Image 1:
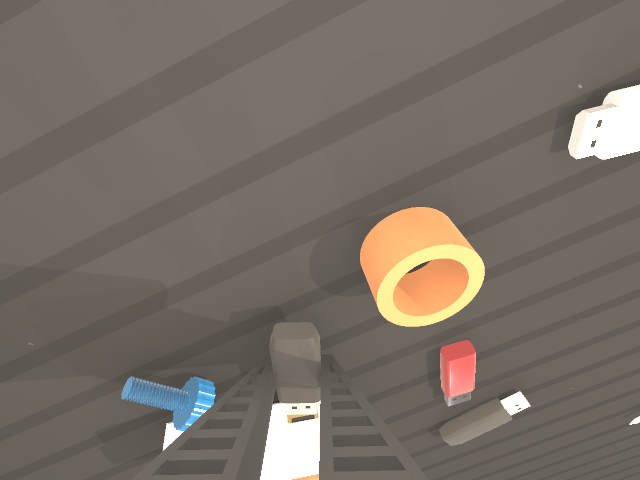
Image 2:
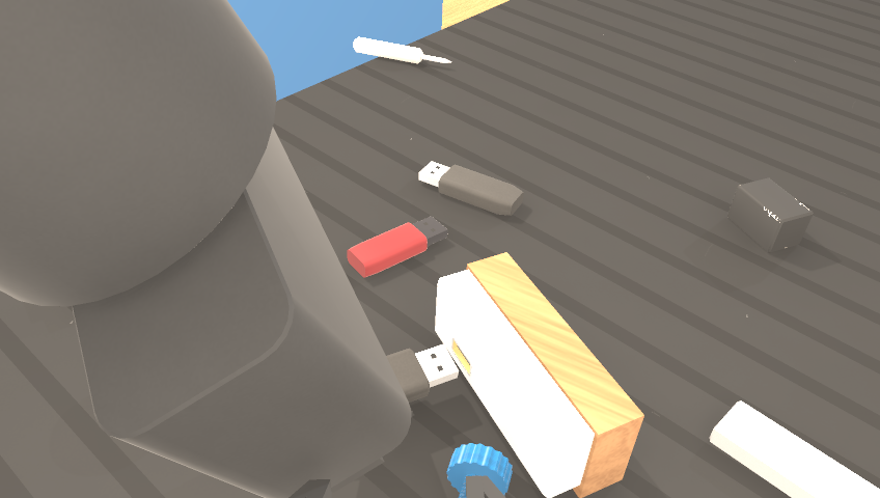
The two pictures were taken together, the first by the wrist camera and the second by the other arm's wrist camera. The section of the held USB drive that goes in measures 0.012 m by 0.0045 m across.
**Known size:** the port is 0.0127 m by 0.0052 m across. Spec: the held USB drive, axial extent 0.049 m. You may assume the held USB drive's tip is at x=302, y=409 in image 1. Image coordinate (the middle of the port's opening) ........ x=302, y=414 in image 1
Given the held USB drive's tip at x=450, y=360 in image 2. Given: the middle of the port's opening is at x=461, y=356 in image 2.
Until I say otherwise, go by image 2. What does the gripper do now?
Twist the held USB drive 10° counterclockwise, as seen from its tail end. Then push it straight in.
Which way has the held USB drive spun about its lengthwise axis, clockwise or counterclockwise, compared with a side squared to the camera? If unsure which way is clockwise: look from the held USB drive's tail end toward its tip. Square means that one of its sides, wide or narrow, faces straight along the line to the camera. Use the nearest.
counterclockwise
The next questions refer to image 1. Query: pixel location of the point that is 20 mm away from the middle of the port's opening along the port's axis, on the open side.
x=299, y=387
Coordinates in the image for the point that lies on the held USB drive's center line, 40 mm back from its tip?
x=295, y=348
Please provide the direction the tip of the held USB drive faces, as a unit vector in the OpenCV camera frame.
[0.03, 0.79, 0.61]
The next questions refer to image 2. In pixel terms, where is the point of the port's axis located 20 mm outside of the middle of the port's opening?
x=408, y=375
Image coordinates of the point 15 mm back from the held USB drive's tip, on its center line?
x=411, y=374
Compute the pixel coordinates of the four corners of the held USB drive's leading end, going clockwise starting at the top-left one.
x=444, y=343, x=459, y=370, x=457, y=377, x=442, y=350
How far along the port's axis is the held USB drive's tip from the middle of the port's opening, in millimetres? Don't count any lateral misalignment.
4.1 mm
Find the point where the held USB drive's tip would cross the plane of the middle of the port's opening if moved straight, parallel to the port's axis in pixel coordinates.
x=461, y=356
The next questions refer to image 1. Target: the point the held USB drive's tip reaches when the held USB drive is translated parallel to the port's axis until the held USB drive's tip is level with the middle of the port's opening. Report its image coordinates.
x=302, y=414
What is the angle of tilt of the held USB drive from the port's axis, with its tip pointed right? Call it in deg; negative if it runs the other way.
0
